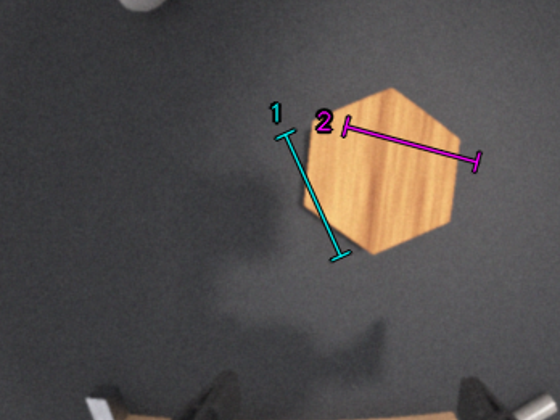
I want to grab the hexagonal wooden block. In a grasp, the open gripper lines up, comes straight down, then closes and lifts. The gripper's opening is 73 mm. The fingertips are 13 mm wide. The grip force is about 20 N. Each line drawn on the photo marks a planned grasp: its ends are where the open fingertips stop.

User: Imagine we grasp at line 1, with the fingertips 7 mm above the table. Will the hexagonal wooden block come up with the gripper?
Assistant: No
